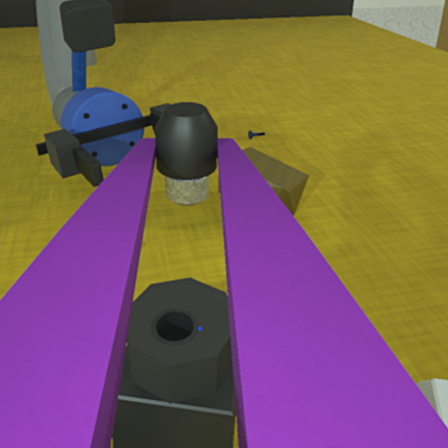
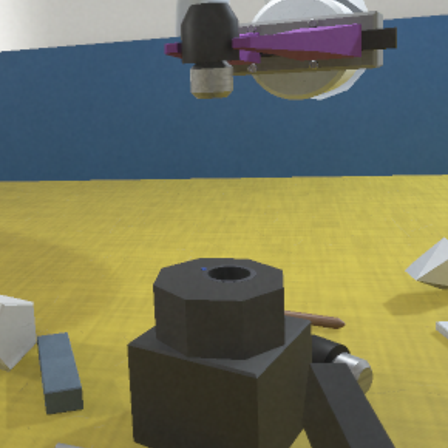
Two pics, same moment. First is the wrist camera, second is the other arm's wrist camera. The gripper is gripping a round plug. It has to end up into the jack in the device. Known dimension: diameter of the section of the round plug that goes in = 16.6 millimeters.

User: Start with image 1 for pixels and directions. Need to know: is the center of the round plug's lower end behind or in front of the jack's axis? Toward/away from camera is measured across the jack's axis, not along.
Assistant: In front
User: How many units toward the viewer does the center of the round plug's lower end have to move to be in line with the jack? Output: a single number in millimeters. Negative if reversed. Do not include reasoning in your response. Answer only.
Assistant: -6.0
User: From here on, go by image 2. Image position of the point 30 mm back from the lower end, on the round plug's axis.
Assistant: (209, 20)
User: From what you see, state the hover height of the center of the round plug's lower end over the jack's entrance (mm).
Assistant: 70.2 mm
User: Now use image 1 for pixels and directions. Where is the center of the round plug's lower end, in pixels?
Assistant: (187, 197)
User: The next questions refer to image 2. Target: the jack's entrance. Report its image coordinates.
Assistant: (229, 273)
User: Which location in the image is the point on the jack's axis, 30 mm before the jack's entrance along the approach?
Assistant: (226, 200)
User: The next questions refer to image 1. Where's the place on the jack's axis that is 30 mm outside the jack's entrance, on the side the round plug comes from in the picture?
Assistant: (173, 272)
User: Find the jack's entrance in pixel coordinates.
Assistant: (174, 326)
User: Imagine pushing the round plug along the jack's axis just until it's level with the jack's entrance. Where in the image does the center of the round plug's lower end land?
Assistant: (188, 336)
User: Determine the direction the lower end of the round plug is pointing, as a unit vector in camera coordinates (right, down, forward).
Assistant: [0.00, 0.92, 0.39]
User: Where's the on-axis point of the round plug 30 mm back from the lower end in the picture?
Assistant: (186, 125)
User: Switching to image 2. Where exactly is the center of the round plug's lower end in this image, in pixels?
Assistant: (212, 97)
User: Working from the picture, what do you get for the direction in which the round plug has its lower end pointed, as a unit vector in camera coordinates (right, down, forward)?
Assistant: [0.06, 0.99, 0.16]
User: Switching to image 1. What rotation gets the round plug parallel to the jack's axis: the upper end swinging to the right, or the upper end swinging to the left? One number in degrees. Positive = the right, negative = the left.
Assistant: 0
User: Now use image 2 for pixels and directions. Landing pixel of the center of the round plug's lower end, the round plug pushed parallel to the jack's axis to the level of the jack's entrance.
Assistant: (219, 267)
